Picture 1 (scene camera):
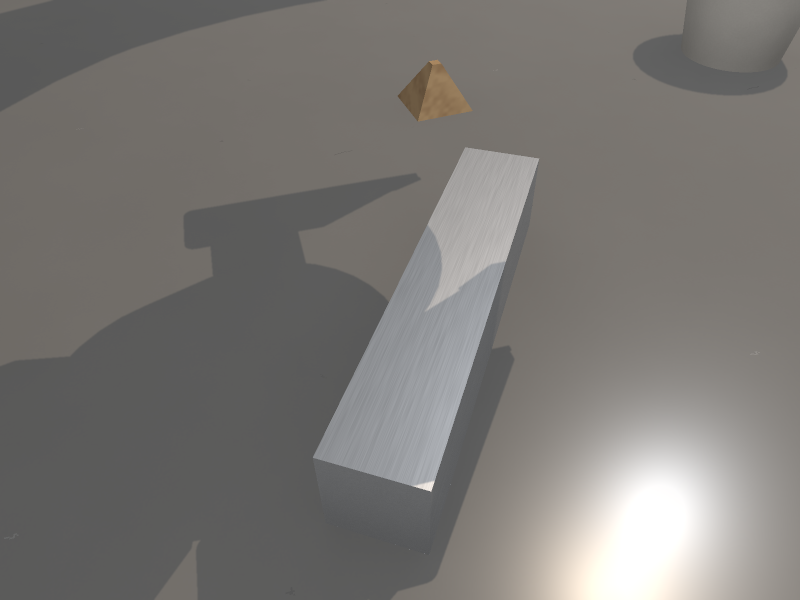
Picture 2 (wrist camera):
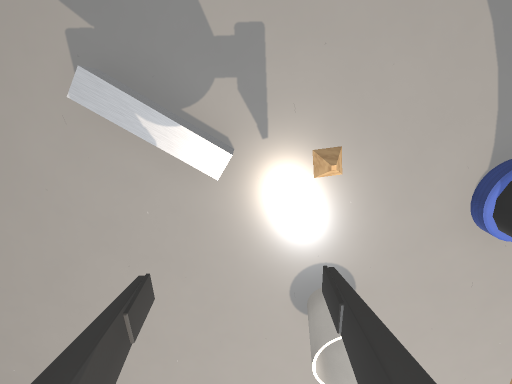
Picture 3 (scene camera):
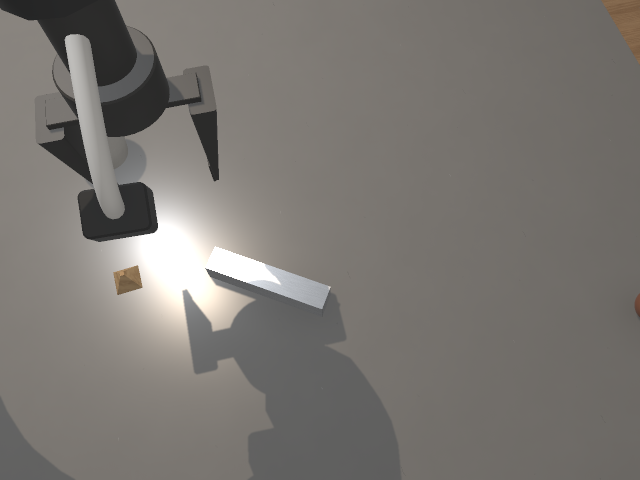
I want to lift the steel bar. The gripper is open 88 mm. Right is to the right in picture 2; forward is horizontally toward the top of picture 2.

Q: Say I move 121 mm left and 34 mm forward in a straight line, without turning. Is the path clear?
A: Yes
